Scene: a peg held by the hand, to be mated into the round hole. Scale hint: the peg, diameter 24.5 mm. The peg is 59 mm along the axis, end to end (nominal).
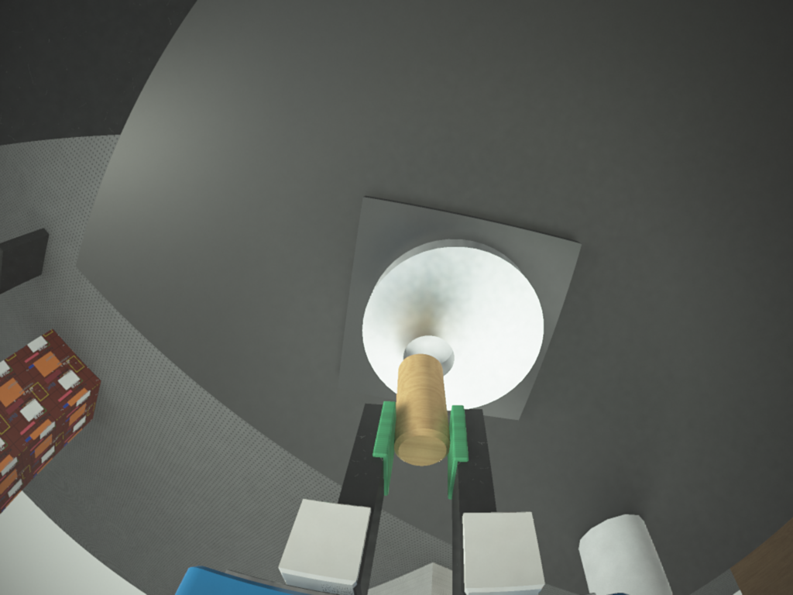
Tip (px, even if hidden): (420, 369)
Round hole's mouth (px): (428, 358)
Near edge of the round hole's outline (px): (430, 335)
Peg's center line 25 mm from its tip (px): (421, 400)
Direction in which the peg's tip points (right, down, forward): [0.03, -0.44, 0.90]
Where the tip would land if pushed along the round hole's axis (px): (421, 357)
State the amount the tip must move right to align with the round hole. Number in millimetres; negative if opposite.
+4
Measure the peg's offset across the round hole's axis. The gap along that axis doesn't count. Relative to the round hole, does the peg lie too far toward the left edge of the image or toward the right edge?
It lies too far toward the left edge.
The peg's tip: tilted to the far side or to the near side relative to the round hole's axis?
Near side
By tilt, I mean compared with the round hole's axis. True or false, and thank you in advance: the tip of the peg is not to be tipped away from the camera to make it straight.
False
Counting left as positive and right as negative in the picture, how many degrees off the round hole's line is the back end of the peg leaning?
-4°
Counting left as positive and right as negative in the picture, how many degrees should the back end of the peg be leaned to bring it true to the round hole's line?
4°
